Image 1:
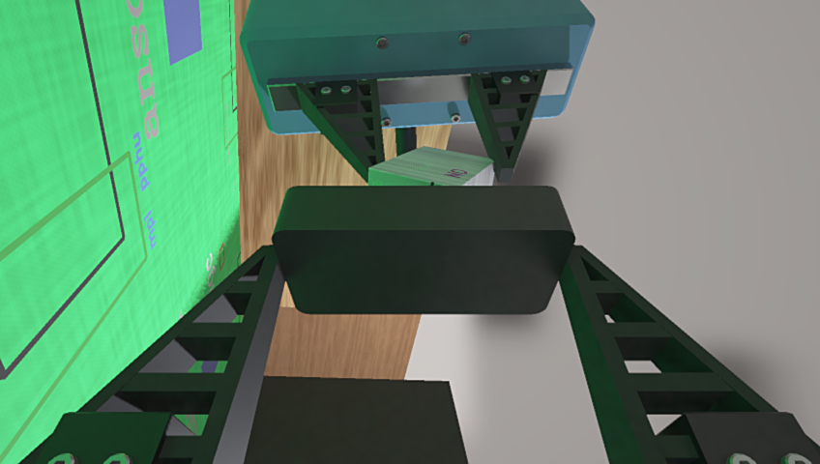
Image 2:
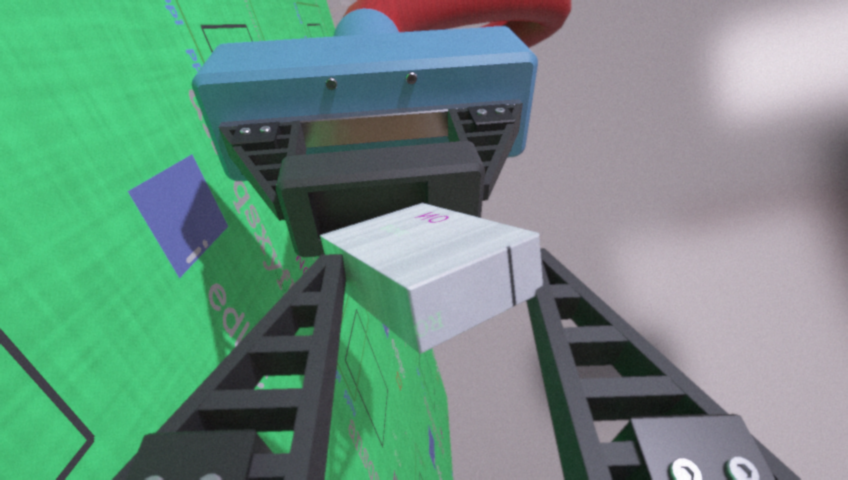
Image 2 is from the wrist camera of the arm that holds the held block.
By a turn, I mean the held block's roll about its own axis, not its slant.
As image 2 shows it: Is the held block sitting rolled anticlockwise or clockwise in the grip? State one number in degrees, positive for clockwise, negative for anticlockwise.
-9

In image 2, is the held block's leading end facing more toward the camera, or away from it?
away

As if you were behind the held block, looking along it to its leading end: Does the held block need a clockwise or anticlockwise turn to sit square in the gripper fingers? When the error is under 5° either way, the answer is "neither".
clockwise
